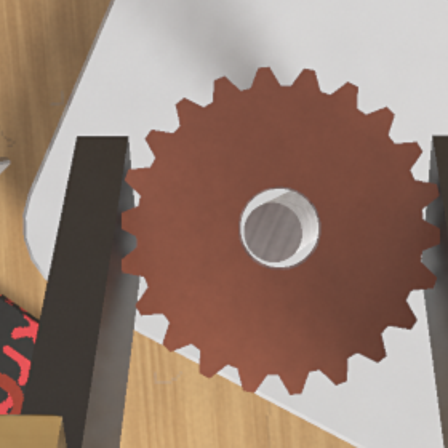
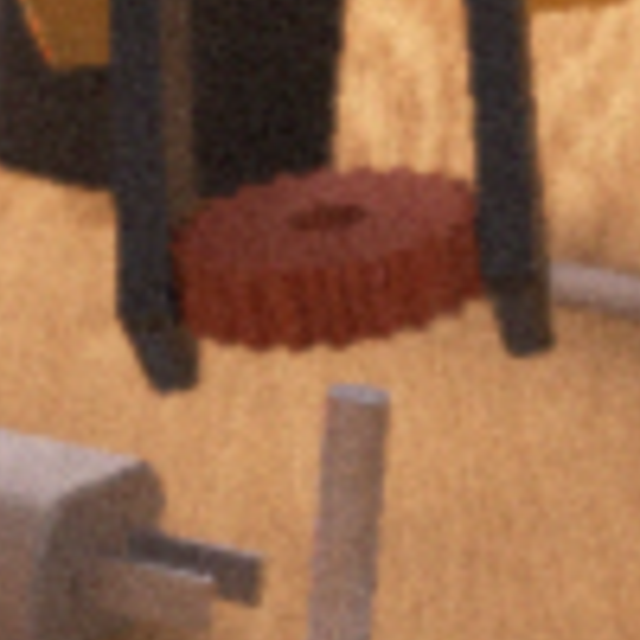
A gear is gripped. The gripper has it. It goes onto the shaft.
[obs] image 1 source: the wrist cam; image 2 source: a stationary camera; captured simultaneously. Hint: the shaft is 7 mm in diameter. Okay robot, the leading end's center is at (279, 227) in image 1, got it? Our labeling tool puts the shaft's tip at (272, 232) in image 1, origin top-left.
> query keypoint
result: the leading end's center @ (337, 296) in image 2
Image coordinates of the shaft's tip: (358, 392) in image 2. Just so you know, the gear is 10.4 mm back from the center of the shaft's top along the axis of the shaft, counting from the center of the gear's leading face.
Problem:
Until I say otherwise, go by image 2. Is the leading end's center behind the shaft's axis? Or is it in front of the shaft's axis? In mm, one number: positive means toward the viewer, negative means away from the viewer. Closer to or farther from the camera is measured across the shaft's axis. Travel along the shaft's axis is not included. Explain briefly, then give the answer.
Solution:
Image 2: leading end at (337, 296), shaft at (358, 392)
Image 1: leading end at (279, 227), shaft at (272, 232)
Let g be the gap along the axis, d the offset away from image 2's camera, and s the offset to the right in image 2
s ≈ -3.0 mm
In image 2 it looks 9.6 mm out along the axis: 0.97 g + 0.25 d = 9.6
In image 1 it looks -0.1 mm across the axis (down is positive): 0.88 d - 0.47 s = -0.1
Solving: g = 10.3 mm, d = -1.7 mm
Answer: 1.7
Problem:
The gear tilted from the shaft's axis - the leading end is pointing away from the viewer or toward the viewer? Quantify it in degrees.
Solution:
6° away
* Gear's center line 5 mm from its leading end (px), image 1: (279, 228)
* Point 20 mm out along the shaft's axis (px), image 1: (232, 257)
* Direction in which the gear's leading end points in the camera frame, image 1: [0.04, 0.12, 0.99]
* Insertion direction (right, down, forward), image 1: [0.24, 0.00, 0.97]
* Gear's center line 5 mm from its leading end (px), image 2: (331, 251)
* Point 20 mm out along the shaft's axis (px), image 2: (374, 204)
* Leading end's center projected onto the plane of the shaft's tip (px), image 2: (329, 394)
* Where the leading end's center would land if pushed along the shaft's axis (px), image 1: (297, 216)
